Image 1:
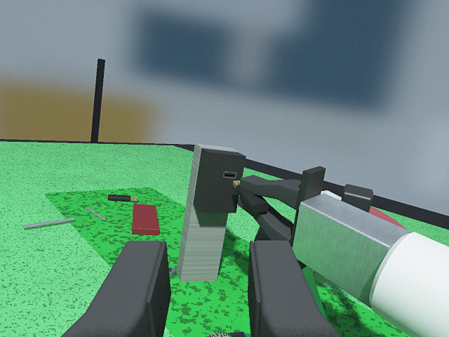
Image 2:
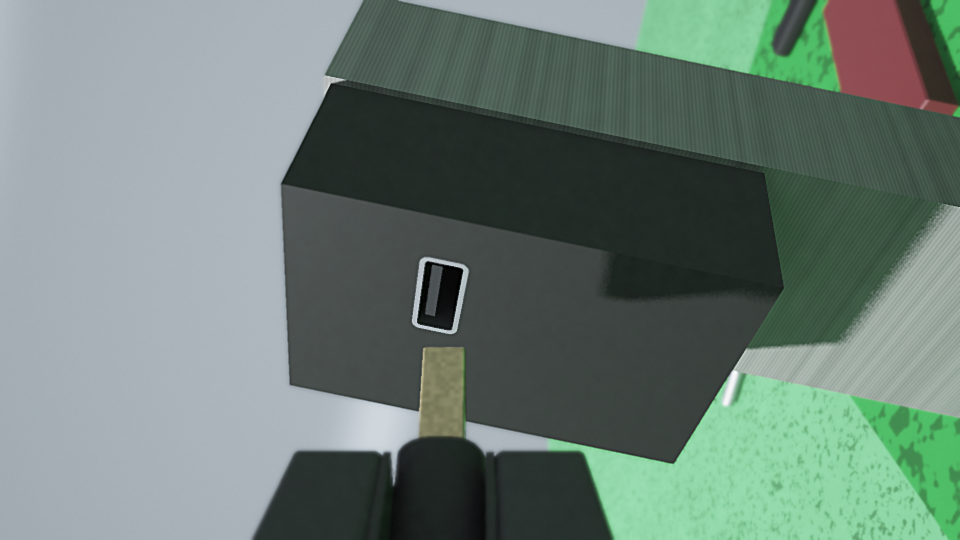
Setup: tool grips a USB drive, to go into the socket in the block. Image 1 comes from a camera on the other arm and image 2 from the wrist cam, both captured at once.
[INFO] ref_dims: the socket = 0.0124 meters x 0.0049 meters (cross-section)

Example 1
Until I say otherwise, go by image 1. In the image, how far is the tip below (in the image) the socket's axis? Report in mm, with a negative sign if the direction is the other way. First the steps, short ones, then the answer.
Tip at (238, 182), socket at (229, 175)
Gap along the axis ≈ 15.4 mm
Pushed straight in, it lands at (232, 178)
Its miss has a component of 3.6 px toward the bottom of the picture
Scale that way ≈ 0.97 px/mm
Offset = 3.6 / 0.97 = 3.7 mm
So: +3.7
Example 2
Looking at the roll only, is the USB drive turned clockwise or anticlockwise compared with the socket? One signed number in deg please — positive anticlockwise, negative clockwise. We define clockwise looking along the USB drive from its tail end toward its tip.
+8
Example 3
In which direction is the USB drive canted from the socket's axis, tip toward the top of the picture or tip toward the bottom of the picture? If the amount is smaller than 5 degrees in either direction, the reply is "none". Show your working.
Tip at (238, 182)
50 mm back along its center line: (260, 207)
If it were straight, that would be at (261, 199)
The difference has a component of 8.2 px toward the bottom of the picture
At about 1.16 px/mm, that's 8.2 / 1.16 = 7.1 mm
Its tail end leans asin(7.1 / 50) = 8° that way, so its tip points toward the top of the picture
So: Up
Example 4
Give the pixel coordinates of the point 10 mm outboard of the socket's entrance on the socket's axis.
(233, 177)
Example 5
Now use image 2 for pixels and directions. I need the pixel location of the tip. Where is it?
(446, 379)
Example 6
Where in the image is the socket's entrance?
(439, 297)
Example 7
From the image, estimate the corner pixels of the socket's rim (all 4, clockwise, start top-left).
(425, 260), (463, 268), (451, 331), (416, 323)
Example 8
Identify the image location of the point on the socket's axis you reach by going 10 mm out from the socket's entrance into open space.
(424, 357)
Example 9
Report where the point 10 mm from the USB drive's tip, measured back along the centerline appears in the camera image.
(443, 457)
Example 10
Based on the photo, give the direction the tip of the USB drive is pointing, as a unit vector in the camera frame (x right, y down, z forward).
[0.00, -0.71, 0.70]
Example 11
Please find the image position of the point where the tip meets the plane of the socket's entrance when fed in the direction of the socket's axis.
(467, 282)
